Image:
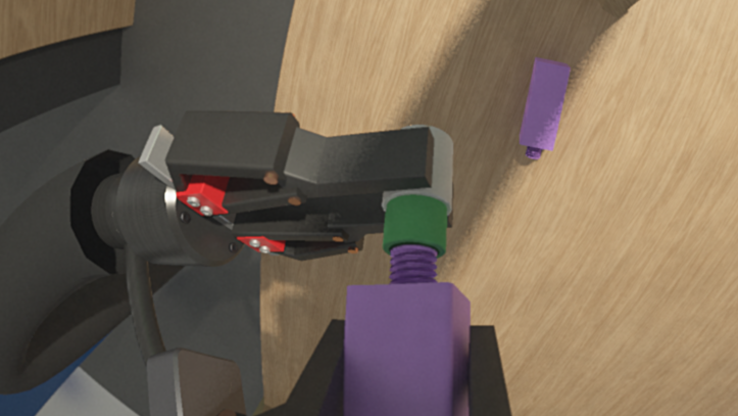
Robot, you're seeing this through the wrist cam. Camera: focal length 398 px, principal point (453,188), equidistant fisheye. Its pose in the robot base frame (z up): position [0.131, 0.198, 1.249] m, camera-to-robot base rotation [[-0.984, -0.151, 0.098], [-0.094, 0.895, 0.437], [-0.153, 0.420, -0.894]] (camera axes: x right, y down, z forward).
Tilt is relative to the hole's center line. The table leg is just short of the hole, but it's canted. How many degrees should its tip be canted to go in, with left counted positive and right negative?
-2°
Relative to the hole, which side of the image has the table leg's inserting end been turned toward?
Left
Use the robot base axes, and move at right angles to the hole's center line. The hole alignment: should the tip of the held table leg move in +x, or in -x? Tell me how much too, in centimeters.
0.0 cm
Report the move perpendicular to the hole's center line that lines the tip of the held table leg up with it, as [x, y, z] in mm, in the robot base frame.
[0.0, 0.4, -0.3]
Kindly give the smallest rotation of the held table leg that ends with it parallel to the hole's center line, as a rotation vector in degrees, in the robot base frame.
[2, 1, -1]
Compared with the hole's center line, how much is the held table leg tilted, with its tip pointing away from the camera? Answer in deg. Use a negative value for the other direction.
-2
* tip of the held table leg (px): (413,252)
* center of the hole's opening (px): (414,251)
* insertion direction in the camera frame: [0.02, -0.87, 0.49]
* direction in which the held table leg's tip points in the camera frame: [-0.01, -0.89, 0.45]
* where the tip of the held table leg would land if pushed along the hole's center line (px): (413,250)
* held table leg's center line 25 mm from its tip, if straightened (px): (409,326)
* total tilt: 3°
